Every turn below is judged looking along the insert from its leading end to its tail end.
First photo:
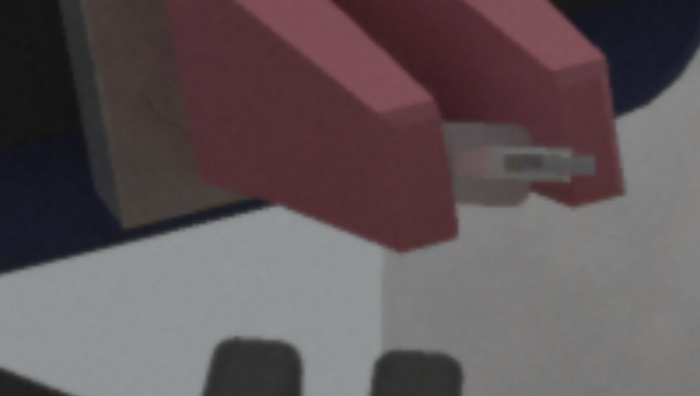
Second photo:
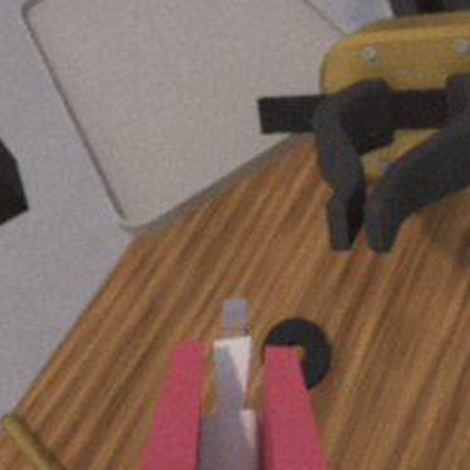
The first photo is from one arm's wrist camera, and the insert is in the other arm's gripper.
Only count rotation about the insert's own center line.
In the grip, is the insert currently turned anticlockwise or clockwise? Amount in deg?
clockwise, 16 degrees
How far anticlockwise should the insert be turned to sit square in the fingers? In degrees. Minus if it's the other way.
16
